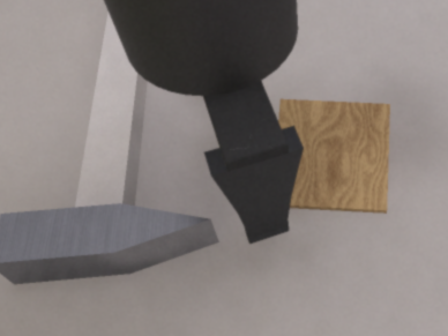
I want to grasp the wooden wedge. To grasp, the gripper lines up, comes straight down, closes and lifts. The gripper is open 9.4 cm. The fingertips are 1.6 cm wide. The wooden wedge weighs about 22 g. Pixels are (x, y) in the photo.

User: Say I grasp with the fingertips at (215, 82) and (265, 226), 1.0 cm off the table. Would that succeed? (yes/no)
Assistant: no
